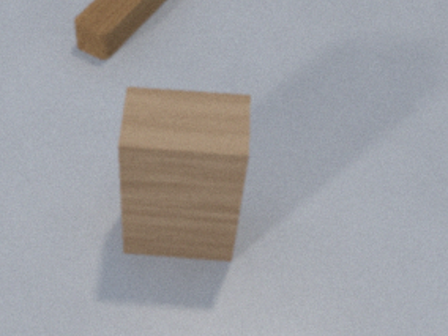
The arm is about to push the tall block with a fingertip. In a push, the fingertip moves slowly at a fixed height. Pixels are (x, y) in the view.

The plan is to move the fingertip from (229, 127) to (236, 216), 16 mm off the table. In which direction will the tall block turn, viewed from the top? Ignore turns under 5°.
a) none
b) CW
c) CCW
b

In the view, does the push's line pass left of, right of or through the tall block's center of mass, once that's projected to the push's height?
Right of it

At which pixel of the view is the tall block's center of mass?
(182, 179)

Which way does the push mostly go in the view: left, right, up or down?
down
